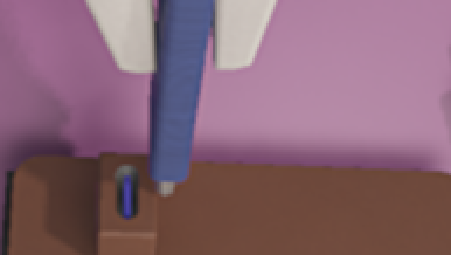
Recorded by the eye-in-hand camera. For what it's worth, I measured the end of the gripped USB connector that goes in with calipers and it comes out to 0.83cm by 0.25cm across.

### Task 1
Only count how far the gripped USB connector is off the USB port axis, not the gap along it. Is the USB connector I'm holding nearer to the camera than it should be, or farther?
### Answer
It's farther than it should be.

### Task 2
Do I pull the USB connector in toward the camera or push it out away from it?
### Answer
Pull it in toward the camera, 3.4 mm.

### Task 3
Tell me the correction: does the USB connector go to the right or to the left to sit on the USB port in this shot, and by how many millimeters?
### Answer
To the left, 4.7 millimeters

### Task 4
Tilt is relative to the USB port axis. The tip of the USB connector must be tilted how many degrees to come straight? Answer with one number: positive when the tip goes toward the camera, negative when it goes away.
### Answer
+2.4°

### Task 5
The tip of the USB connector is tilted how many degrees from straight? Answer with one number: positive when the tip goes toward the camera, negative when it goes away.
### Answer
-2.4°
